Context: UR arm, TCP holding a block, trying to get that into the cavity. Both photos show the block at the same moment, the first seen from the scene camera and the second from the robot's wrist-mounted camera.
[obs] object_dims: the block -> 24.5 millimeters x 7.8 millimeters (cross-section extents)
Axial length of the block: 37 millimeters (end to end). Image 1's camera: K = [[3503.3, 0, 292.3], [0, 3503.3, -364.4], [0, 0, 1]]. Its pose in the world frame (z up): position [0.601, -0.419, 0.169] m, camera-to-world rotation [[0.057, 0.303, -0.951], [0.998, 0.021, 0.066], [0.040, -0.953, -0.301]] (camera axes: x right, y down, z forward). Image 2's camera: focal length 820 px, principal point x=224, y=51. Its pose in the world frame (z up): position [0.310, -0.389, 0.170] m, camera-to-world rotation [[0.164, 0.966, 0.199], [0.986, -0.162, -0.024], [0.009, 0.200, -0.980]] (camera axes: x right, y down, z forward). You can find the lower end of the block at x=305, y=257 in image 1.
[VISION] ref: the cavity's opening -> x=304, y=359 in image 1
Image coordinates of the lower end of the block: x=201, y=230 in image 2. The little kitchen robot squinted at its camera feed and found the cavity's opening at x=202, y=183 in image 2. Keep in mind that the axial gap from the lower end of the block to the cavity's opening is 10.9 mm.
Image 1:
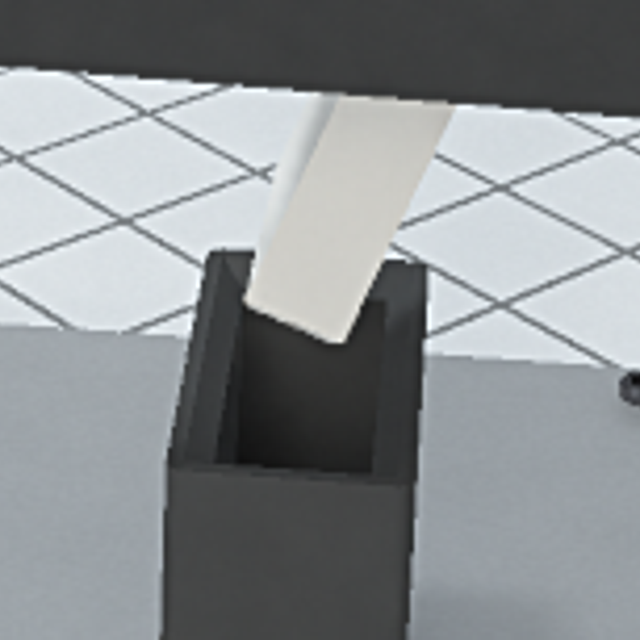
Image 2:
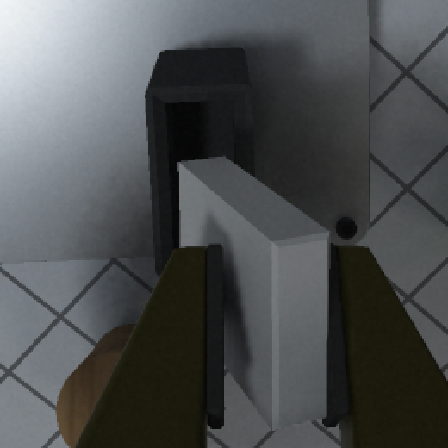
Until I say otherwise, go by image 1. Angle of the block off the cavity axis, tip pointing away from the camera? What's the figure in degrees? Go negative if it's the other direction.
-1
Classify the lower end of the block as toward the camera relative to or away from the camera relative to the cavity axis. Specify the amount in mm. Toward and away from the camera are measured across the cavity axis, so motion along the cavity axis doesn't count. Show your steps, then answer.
Image 1: tip at x=305, y=257, cavity at x=304, y=359
Image 2: tip at x=201, y=230, cavity at x=202, y=183
Let g be the gap along the axis, d the offset away from image 1's camera, and s the offset to the right in image 1
s ≈ -0.3 mm
In image 1 it looks 7.6 mm out along the axis: 0.87 g + 0.49 d = 7.6
In image 2 it looks 7.7 mm out along the axis: 0.35 g - 0.93 d - 0.12 s = 7.7
Solving: g = 11.0 mm, d = -4.1 mm
So: Toward, 4.1 mm
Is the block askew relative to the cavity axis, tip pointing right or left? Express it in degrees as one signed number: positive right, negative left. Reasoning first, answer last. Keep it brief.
Tip at x=305, y=257
10 mm back along its center line: x=358, y=145
If it were straight, that would be at x=310, y=136
The difference has a component of 47.5 px right
At about 13.4 px/mm, that's 47.5 / 13.4 = 3.5 mm
Its tail end leans asin(3.5 / 10) = 20° that way, so its tip points left
So: -20
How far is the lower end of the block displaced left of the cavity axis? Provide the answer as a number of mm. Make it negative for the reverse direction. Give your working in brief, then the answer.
Tip at x=305, y=257, cavity at x=304, y=359
Gap along the axis ≈ 10.9 mm
Pushed straight in, it lands at x=299, y=385
Its miss has a component of 4.2 px left
Scale that way ≈ 13.0 px/mm
Offset = 4.2 / 13.0 = 0.3 mm
So: +0.3
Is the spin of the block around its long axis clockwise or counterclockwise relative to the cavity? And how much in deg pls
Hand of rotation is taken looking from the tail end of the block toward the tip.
Clockwise, 2°
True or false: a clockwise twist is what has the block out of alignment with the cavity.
True
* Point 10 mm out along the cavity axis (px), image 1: x=310, y=243
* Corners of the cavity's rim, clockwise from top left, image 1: x=244, y=268, x=388, y=278, x=371, y=461, x=212, y=449
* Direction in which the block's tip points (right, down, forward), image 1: [-0.39, 0.88, 0.27]
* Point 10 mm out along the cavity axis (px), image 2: x=201, y=205
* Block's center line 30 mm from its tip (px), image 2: x=279, y=310
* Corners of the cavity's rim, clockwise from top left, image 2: x=164, y=105, x=233, y=102, x=239, y=257, x=173, y=260
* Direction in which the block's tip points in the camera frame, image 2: [-0.36, -0.14, 0.92]
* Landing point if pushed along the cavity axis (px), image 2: x=202, y=205
